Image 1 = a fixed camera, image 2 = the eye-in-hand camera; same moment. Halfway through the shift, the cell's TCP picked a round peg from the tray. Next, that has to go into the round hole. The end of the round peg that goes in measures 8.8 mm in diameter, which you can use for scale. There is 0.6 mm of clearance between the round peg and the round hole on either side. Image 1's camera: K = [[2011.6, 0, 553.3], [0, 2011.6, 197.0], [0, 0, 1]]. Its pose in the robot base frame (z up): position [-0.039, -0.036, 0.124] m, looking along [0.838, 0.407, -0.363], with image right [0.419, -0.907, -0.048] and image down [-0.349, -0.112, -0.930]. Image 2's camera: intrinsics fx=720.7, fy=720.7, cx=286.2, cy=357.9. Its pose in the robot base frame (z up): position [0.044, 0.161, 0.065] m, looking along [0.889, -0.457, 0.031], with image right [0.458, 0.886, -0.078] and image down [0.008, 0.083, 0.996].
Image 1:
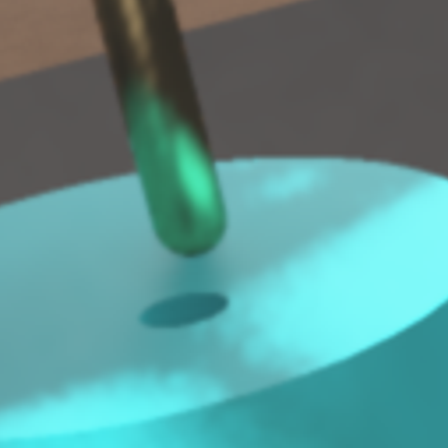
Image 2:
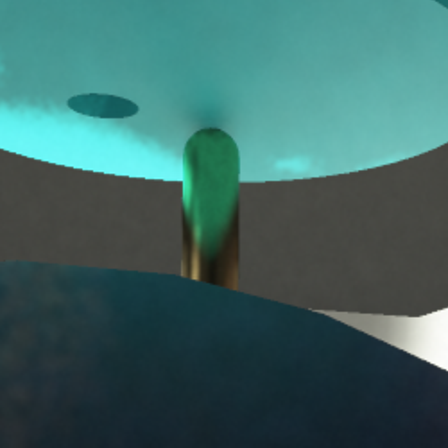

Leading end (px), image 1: (198, 253)
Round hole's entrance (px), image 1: (183, 309)
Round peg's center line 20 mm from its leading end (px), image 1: (157, 93)
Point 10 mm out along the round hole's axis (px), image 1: (166, 224)
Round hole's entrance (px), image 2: (103, 106)
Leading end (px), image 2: (211, 130)
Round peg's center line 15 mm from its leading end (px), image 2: (210, 225)
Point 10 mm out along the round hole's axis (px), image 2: (103, 176)
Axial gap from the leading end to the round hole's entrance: 0.2 mm
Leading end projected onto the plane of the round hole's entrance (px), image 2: (211, 128)
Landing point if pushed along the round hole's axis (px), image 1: (198, 254)

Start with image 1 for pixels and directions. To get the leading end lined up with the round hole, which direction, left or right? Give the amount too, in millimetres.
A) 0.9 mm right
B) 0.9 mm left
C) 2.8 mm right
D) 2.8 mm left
D

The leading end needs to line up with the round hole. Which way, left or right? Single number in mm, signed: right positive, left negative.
-2.8

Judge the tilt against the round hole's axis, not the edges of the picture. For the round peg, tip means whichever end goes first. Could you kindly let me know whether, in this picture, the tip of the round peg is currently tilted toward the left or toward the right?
The tip is tilted toward the right.

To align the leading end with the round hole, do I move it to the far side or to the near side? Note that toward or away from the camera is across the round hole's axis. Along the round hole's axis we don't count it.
Near side

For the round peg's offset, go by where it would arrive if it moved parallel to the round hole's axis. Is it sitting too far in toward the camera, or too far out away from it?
Too far out away from it

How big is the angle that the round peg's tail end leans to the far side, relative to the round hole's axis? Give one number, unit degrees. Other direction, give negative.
-2

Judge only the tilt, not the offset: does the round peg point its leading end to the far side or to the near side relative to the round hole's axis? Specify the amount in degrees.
2° to the far side

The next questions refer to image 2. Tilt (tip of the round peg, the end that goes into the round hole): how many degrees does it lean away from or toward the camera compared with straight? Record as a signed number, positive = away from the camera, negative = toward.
3°

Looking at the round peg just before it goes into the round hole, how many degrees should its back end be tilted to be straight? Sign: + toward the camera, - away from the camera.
-3°
